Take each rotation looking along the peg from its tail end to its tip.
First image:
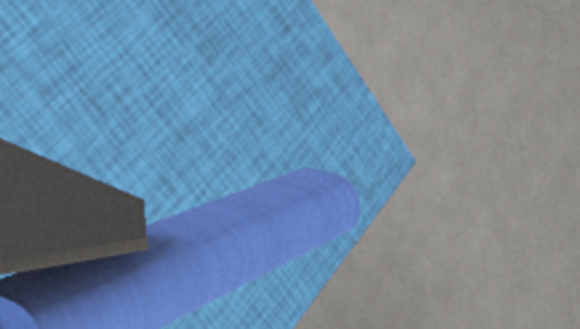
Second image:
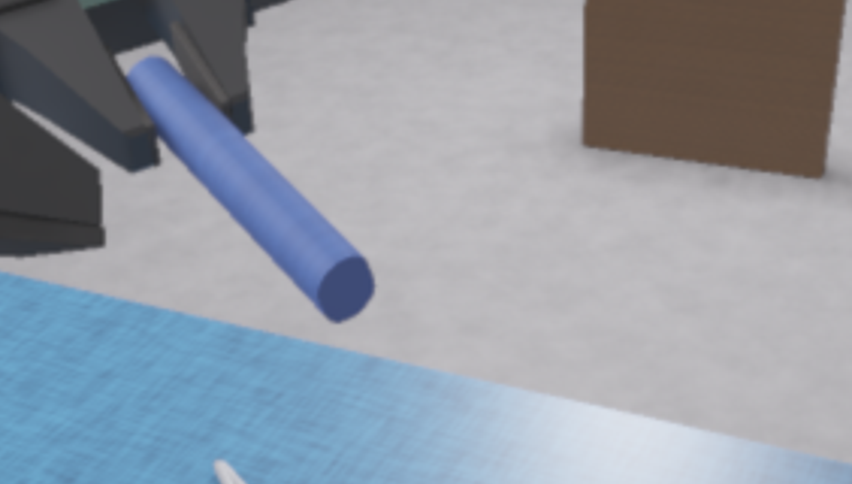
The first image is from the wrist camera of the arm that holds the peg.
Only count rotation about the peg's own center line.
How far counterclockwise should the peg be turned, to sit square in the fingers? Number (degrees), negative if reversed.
13

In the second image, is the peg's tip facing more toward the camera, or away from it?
Toward
